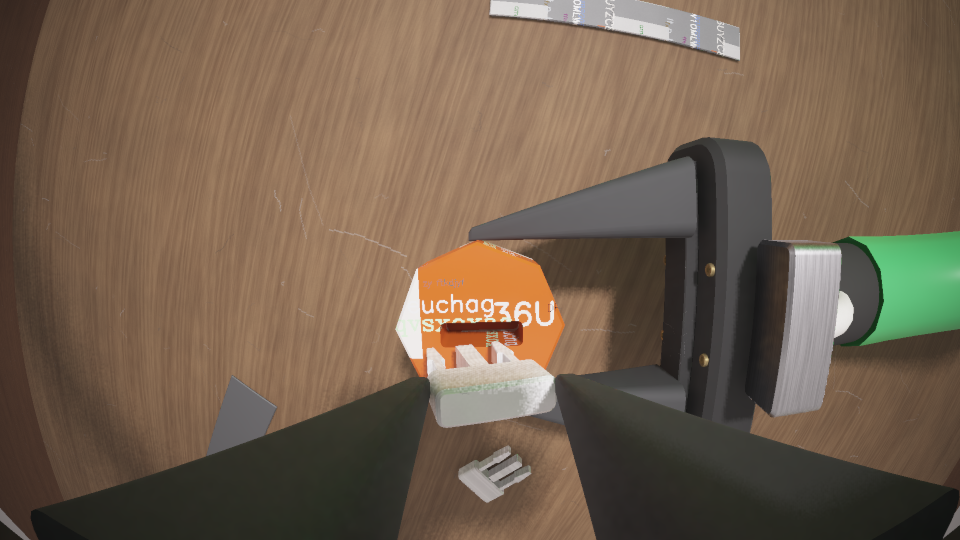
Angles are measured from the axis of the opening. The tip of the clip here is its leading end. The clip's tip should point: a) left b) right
b
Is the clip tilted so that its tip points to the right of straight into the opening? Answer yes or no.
no
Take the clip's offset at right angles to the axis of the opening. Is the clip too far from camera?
Yes
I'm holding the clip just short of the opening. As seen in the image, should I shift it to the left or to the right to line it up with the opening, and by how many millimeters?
To the right, 5.0 mm
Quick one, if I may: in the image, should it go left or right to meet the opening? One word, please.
right
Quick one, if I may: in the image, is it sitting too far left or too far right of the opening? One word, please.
left
